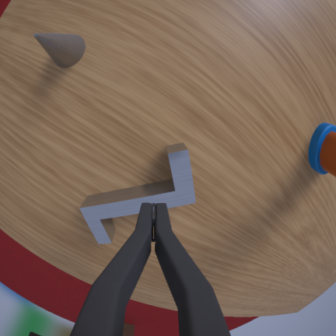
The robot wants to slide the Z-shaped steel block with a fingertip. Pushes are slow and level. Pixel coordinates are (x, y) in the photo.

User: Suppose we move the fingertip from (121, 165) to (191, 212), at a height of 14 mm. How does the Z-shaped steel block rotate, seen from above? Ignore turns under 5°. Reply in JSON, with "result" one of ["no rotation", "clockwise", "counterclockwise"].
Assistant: {"result": "clockwise"}

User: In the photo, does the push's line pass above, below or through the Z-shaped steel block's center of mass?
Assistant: Above it

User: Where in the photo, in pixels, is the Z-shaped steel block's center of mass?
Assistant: (135, 199)

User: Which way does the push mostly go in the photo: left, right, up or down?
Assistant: right
